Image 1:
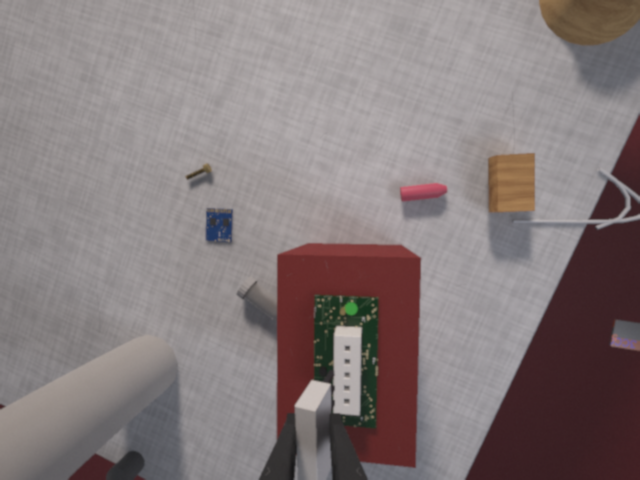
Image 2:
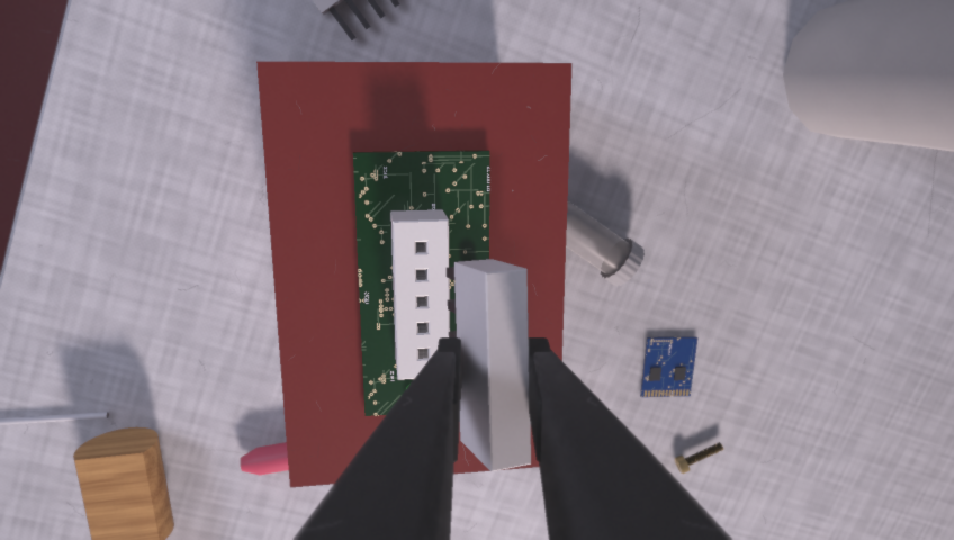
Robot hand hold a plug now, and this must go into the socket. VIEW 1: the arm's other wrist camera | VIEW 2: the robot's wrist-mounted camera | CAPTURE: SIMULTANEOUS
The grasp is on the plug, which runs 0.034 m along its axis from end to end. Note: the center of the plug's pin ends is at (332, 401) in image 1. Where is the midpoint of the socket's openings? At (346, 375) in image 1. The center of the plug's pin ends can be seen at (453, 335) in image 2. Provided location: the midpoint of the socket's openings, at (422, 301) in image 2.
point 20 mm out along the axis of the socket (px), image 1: (344, 392)
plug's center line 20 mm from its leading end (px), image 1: (318, 429)
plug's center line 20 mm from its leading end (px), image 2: (483, 354)
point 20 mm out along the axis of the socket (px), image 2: (428, 324)
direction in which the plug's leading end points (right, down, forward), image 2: [-0.36, -0.12, 0.92]
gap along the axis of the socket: 29.5 mm
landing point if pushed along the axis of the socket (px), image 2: (441, 300)
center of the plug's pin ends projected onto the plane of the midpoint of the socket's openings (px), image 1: (337, 375)
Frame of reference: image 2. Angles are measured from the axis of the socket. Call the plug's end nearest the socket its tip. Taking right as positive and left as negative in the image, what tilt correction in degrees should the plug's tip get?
14°
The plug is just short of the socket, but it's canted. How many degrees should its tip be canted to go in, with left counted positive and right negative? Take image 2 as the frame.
-14°
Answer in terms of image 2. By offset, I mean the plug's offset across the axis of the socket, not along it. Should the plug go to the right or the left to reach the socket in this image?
The left
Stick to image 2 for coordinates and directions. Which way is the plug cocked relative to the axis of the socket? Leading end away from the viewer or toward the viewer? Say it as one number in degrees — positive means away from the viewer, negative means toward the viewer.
+3
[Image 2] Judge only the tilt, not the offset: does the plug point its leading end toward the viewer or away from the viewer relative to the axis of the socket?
away
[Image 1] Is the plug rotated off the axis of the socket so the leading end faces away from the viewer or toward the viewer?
toward
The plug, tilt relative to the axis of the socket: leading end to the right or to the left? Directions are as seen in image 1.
right
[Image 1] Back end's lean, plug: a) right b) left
b
